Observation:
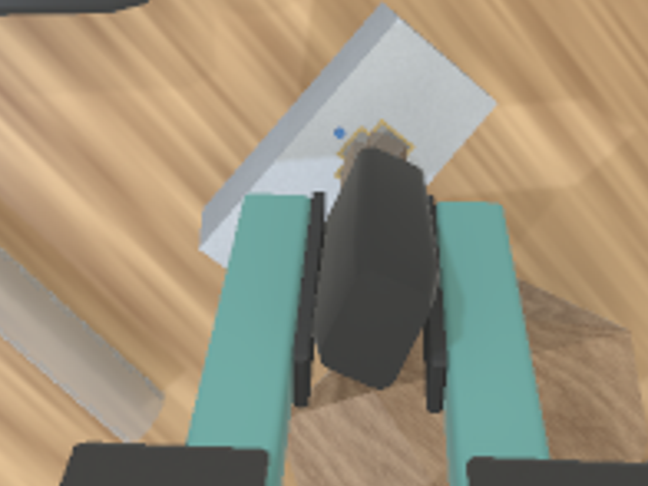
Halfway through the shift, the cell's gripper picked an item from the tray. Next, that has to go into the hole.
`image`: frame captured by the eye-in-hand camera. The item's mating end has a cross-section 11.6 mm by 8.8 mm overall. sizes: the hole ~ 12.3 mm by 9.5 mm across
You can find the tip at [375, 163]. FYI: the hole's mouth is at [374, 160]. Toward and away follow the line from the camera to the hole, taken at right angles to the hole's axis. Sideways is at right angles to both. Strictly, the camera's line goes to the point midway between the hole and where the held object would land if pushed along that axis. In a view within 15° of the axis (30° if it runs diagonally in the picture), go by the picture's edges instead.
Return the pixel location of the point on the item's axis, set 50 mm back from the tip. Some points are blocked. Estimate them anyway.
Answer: [375, 323]
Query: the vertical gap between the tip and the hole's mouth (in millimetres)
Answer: 1.1 mm
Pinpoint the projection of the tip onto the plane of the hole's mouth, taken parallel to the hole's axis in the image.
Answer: [374, 161]
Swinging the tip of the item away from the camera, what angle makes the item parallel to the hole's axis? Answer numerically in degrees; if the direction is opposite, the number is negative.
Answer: -4
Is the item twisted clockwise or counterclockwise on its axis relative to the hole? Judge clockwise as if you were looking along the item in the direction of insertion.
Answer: Counterclockwise
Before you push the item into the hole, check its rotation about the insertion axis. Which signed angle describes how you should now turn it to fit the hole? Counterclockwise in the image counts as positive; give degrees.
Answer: -16°
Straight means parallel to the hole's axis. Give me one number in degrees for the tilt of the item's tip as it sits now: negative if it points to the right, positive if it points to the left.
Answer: -9°
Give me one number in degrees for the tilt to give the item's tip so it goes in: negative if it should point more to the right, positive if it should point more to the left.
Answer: +9°
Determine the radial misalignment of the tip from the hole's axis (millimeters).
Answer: 0.1 mm
